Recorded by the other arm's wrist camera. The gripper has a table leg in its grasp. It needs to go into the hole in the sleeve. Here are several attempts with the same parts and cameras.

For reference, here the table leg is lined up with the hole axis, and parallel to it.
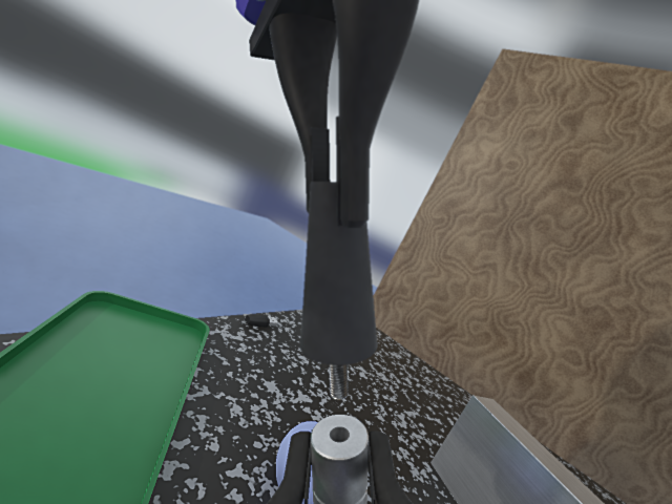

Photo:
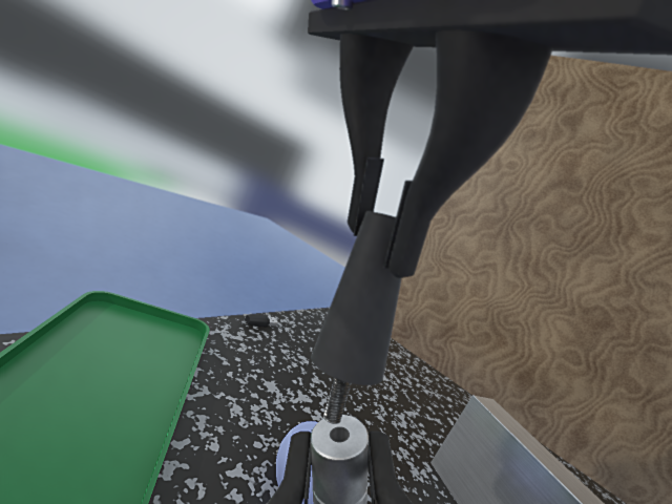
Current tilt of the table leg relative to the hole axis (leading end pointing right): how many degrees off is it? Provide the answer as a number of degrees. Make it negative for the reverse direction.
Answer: -16
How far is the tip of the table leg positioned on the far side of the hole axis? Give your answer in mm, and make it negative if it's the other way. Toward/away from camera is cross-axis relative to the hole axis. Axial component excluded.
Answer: -2.2
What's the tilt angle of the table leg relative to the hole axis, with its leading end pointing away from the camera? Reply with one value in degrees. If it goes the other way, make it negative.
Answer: -10
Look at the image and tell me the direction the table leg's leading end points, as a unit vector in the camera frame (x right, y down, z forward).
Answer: [-0.27, 0.96, 0.06]

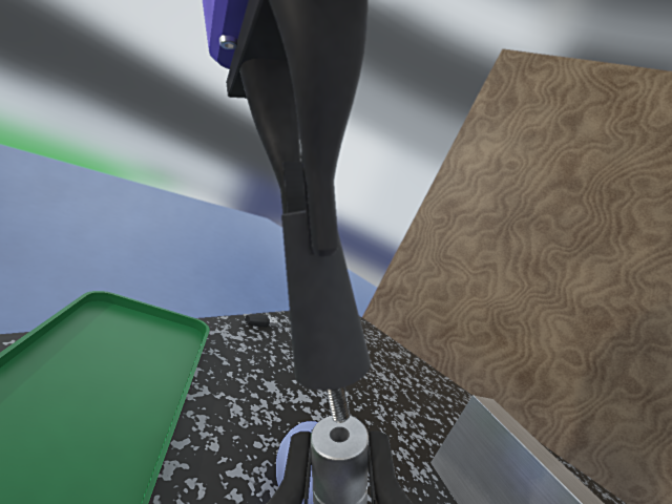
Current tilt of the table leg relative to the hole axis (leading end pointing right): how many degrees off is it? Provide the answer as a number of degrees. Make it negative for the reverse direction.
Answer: +8
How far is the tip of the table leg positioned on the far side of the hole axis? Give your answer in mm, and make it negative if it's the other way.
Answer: -1.5
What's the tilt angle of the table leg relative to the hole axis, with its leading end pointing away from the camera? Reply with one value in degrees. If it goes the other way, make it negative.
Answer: -2
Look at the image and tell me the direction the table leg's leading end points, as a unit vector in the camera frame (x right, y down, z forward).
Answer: [0.15, 0.97, 0.20]

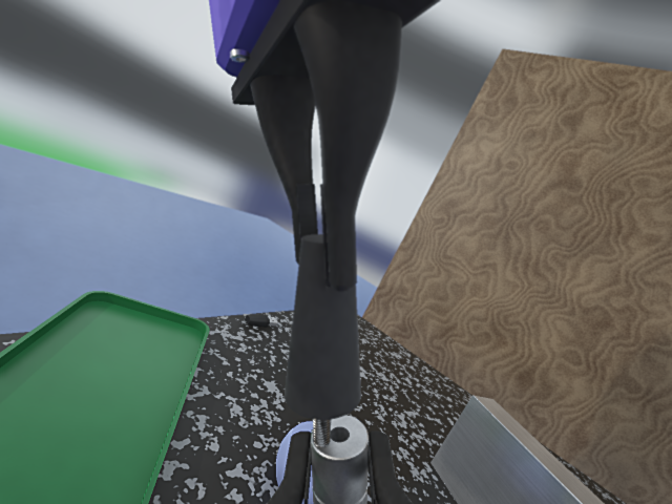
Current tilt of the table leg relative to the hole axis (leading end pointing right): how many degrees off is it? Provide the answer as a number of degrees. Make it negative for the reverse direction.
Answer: -3
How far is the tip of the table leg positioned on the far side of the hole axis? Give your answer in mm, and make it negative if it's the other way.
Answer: -2.7
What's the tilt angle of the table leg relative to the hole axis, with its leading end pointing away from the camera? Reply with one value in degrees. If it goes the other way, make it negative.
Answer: 0
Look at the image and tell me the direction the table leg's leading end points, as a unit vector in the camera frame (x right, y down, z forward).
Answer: [-0.04, 0.97, 0.24]

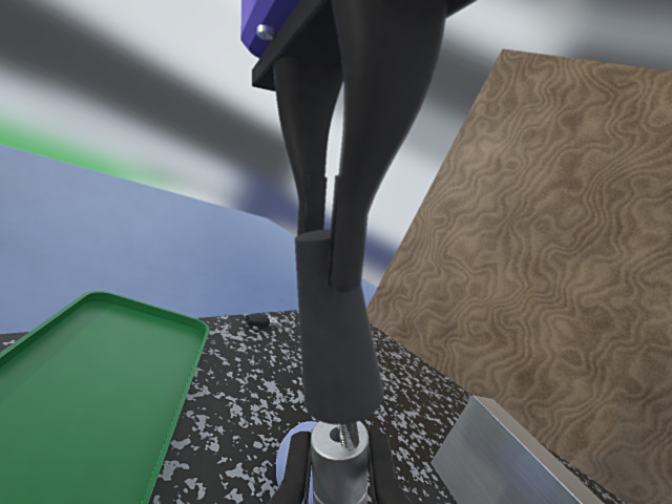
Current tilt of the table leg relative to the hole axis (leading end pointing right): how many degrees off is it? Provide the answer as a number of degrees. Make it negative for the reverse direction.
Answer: +6
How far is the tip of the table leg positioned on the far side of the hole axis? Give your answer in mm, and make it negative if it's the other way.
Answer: -6.4
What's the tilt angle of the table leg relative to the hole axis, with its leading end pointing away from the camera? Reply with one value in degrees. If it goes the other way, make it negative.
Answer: +2
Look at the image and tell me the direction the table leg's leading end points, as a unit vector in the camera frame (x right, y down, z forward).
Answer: [0.12, 0.96, 0.26]
